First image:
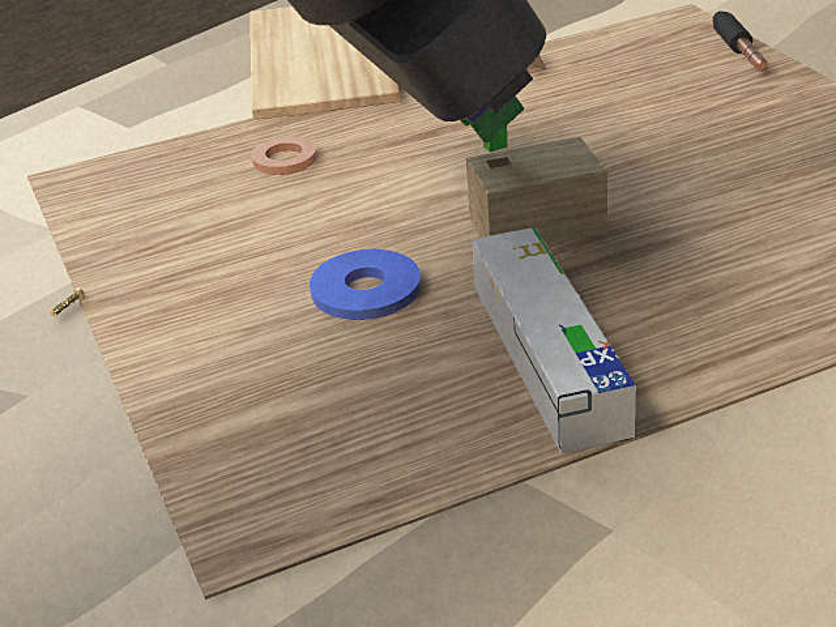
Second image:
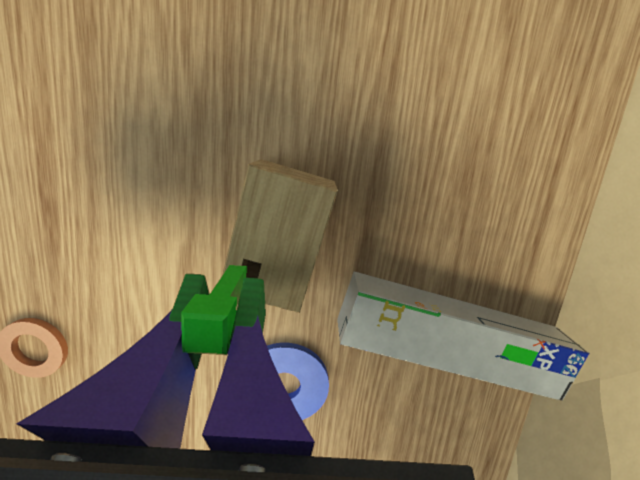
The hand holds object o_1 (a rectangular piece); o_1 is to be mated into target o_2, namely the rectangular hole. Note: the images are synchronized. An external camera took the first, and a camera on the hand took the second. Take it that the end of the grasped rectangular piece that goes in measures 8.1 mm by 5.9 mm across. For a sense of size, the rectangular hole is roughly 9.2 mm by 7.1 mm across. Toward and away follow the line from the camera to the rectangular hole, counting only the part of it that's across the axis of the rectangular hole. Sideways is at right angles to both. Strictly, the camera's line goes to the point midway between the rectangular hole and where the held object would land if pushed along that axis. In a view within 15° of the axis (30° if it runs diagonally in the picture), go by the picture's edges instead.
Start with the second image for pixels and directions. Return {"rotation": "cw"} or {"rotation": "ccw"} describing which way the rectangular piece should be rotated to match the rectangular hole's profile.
{"rotation": "cw"}

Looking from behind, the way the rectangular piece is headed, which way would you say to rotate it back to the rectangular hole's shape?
Clockwise.

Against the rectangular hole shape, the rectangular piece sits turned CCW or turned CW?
CCW

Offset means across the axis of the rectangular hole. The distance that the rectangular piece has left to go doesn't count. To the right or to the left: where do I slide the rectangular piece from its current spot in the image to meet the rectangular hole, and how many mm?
To the right, 3.1 mm
